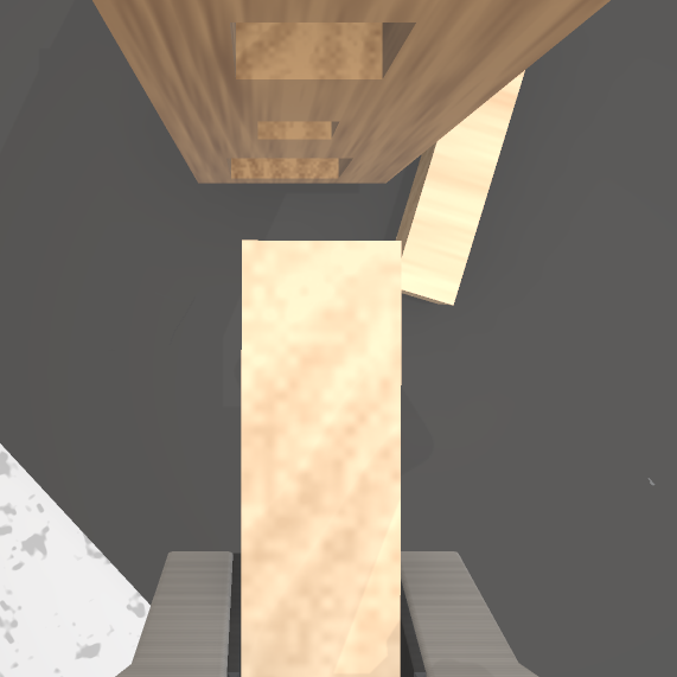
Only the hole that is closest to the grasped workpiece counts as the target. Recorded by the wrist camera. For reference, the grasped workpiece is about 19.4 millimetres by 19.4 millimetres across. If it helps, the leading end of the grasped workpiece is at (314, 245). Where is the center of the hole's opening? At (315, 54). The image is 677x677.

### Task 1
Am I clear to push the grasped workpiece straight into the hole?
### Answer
Yes. It's lined up and straight, so guide it straight in.

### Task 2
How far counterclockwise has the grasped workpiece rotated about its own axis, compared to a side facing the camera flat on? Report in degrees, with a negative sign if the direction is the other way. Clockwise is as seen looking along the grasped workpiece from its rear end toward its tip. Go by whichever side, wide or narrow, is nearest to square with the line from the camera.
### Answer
-5

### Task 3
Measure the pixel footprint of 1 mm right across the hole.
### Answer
7.5

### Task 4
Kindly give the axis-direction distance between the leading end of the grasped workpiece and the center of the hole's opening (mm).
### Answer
25 mm

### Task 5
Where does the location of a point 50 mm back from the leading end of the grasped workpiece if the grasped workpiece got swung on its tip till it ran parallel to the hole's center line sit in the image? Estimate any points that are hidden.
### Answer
(314, 613)

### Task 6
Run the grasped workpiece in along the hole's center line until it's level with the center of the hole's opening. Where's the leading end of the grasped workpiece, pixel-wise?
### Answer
(315, 56)
